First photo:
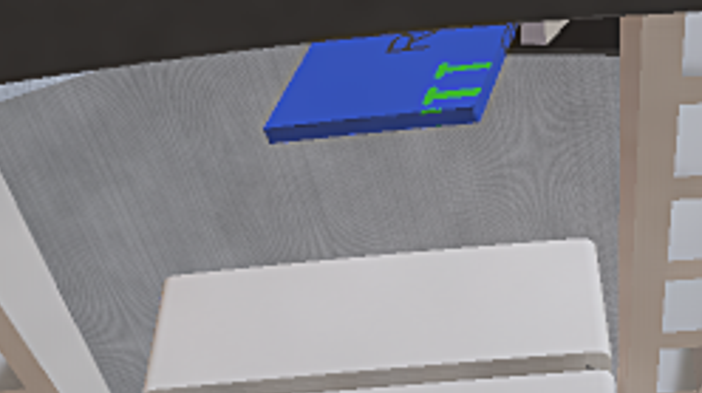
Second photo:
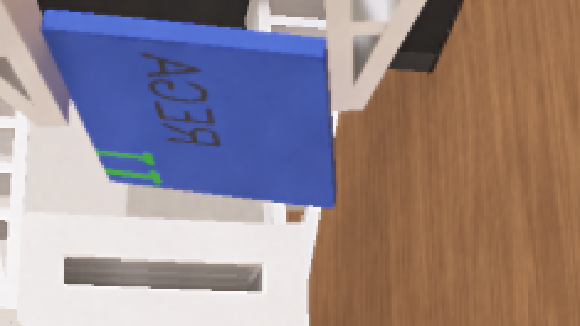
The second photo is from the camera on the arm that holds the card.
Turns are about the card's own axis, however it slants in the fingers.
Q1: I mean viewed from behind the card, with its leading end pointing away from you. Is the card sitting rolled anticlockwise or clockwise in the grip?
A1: Clockwise
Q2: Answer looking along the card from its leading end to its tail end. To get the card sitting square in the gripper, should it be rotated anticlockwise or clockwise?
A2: Clockwise
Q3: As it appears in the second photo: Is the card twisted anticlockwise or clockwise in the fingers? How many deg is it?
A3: 11° clockwise
